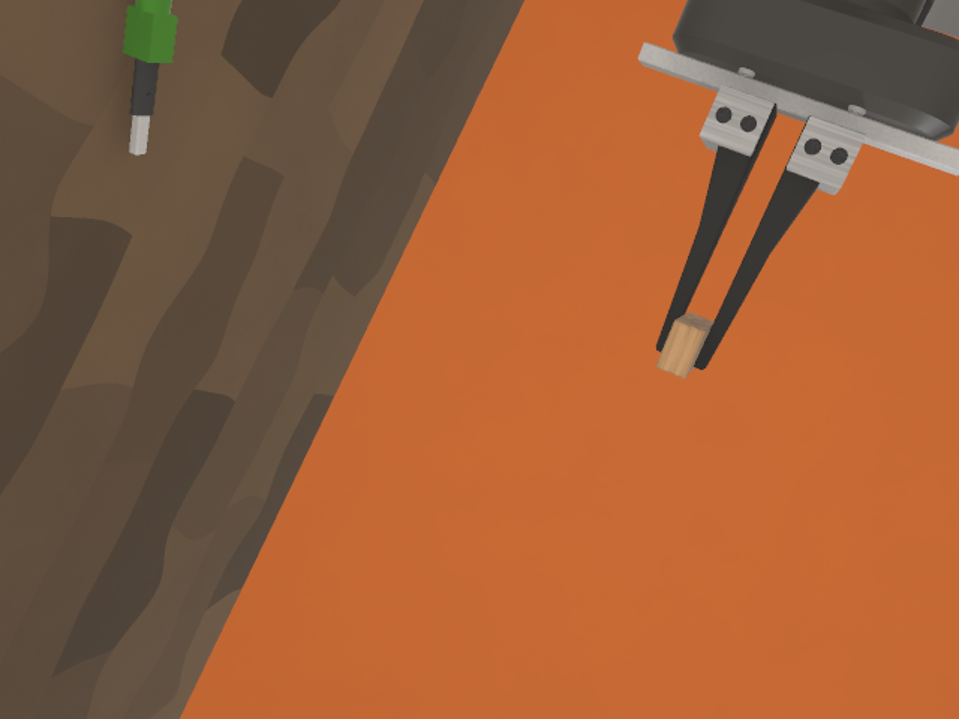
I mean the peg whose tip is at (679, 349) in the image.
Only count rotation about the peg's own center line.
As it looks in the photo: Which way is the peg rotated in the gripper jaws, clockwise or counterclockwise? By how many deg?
Counterclockwise, 1.7°
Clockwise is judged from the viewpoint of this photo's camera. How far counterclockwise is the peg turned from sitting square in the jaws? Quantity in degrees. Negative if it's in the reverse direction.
+1.7
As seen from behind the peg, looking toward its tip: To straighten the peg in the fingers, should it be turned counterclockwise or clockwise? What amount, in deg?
Counterclockwise, 1.7°
